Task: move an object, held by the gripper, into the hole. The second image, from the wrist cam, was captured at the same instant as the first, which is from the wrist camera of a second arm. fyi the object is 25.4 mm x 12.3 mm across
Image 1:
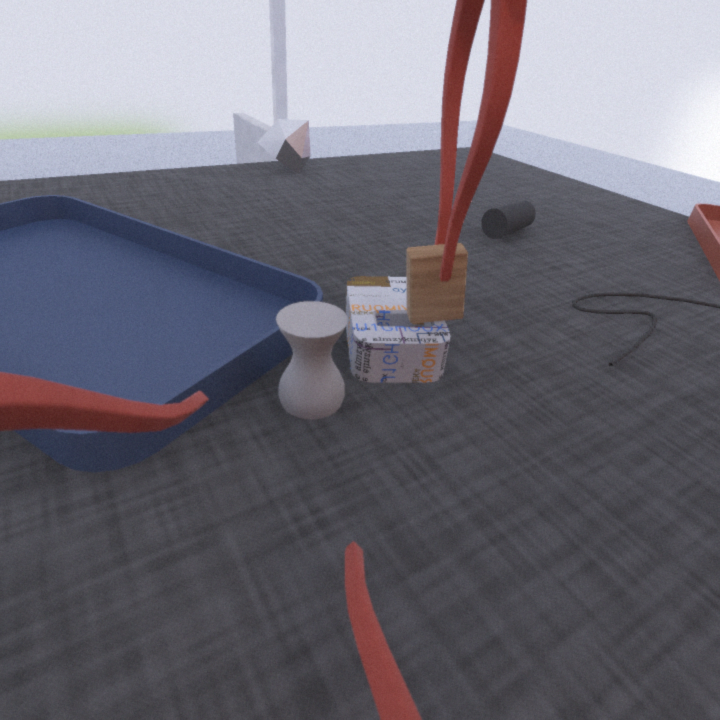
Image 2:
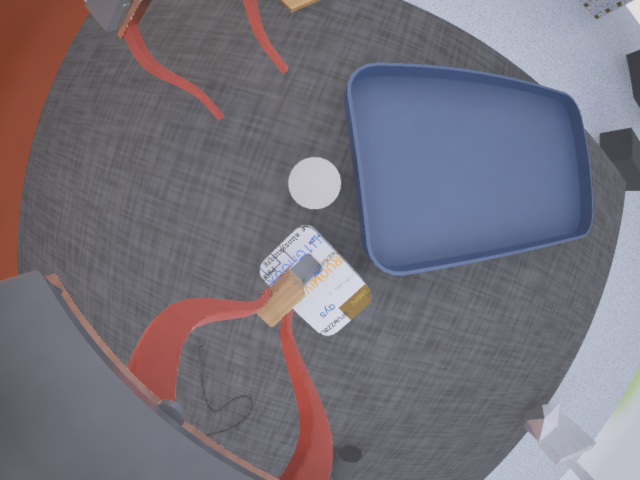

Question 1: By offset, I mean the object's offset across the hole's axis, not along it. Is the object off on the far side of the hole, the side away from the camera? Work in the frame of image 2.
Yes
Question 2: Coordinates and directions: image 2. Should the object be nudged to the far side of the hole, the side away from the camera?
No
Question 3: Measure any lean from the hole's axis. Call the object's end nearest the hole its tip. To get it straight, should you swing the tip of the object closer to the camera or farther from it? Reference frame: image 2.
closer
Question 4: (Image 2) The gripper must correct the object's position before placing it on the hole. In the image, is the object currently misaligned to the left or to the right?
To the left
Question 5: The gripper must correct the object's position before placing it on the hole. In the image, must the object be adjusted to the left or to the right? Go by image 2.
To the right
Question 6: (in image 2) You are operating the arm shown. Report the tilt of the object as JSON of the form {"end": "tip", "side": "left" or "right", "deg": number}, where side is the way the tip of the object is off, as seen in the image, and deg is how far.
{"end": "tip", "side": "left", "deg": 3.6}
